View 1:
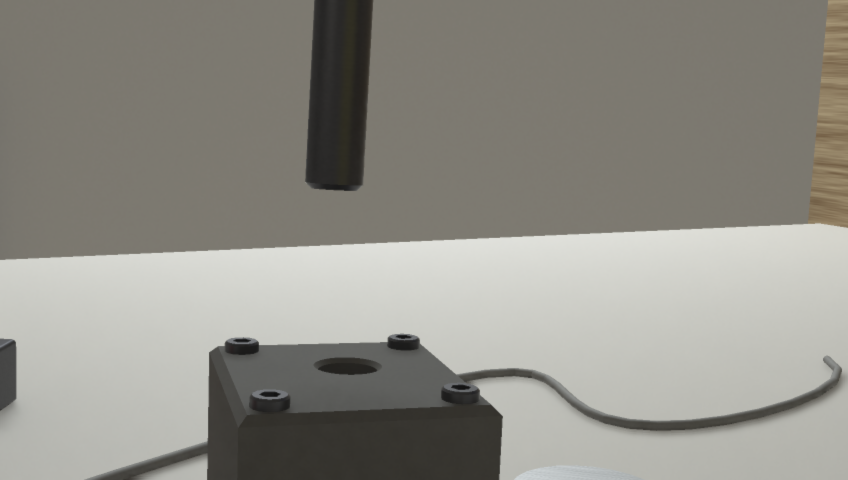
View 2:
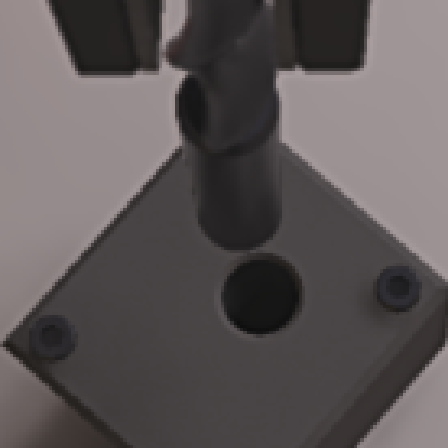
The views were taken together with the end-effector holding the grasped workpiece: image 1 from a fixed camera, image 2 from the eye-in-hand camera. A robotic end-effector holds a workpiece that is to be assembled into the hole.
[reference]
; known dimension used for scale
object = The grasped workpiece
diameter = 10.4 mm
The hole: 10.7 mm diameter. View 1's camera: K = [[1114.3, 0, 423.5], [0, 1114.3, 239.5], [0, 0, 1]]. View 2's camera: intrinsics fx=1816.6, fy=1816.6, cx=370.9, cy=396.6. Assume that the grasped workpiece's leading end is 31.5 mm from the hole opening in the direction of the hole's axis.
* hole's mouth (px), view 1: (347, 365)
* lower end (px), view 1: (333, 189)
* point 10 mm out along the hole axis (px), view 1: (349, 311)
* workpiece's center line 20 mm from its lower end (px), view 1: (339, 76)
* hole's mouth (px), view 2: (259, 296)
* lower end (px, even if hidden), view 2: (239, 211)
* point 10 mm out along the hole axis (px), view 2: (253, 282)
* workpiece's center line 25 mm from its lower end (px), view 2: (233, 154)
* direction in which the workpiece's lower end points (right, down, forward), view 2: [-0.04, 0.15, 0.99]
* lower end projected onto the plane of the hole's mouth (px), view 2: (260, 264)
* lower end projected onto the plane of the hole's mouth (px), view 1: (328, 361)
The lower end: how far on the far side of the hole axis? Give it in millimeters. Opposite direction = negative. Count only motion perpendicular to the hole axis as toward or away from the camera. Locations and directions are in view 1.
+2.8
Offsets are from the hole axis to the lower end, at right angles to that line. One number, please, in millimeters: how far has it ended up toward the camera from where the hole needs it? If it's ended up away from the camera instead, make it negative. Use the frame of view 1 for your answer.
-2.8 mm
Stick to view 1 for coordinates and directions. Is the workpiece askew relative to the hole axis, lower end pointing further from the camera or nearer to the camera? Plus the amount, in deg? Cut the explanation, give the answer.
4° nearer
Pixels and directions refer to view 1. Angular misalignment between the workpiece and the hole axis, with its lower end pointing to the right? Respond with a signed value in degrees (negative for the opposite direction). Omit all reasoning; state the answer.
-1
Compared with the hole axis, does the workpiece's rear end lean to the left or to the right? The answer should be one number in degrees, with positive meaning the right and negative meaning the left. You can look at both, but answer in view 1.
+1
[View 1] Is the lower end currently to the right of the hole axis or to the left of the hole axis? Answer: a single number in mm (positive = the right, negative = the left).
-3.5
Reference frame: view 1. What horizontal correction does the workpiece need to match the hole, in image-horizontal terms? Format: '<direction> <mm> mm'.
right 3.5 mm
